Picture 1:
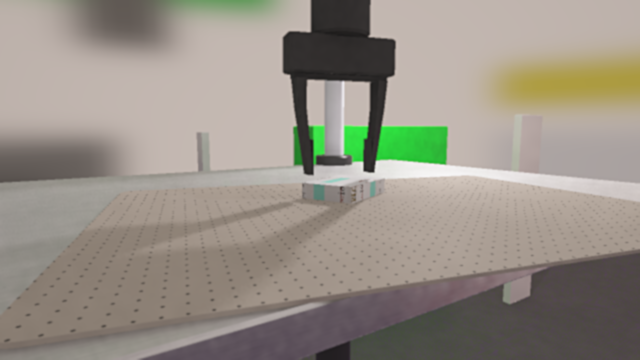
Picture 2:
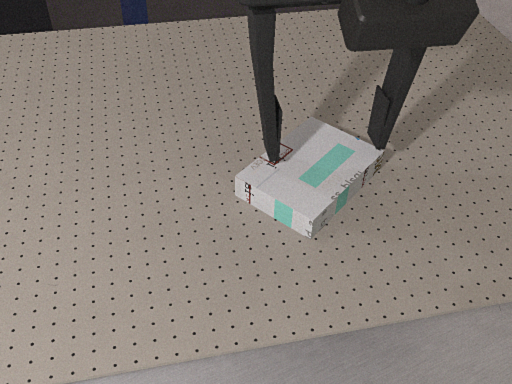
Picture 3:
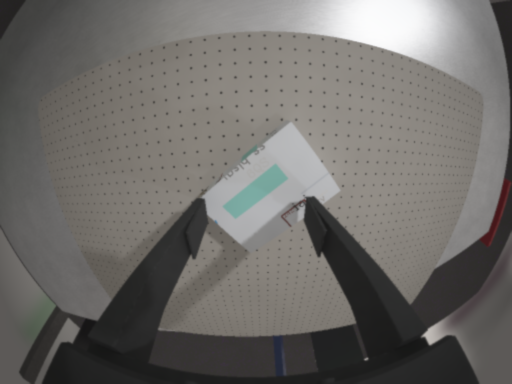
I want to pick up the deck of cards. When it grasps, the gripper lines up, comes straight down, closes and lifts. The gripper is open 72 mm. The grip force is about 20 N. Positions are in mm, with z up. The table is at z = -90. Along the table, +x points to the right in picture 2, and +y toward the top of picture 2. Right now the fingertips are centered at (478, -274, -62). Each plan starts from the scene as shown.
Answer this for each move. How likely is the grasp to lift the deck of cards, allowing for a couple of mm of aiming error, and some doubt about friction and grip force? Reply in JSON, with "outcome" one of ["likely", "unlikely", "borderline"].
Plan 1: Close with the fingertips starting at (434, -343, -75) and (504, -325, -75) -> {"outcome": "unlikely"}
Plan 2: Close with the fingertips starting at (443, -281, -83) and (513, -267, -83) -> {"outcome": "unlikely"}
